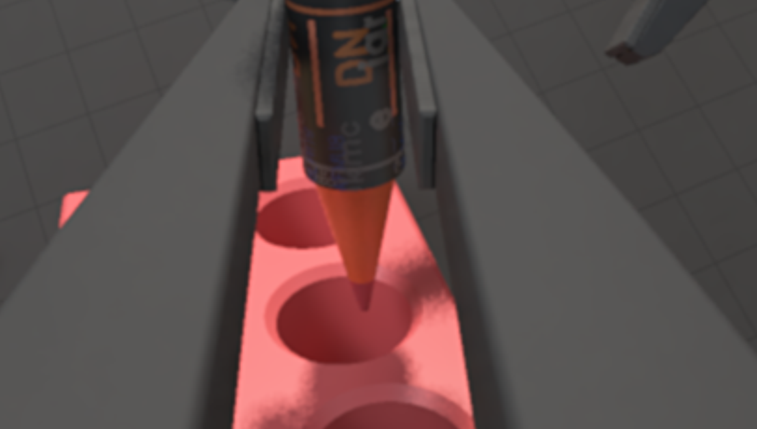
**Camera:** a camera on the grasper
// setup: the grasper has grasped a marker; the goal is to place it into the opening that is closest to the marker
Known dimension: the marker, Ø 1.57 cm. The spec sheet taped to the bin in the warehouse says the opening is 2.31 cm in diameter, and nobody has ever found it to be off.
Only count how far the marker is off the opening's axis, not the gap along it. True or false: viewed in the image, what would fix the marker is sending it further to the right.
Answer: False
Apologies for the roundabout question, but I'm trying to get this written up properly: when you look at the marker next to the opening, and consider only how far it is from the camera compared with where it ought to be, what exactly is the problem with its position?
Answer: It's too close to the camera
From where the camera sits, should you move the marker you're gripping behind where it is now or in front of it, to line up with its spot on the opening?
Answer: Behind
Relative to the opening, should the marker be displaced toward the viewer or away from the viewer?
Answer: Away from the viewer
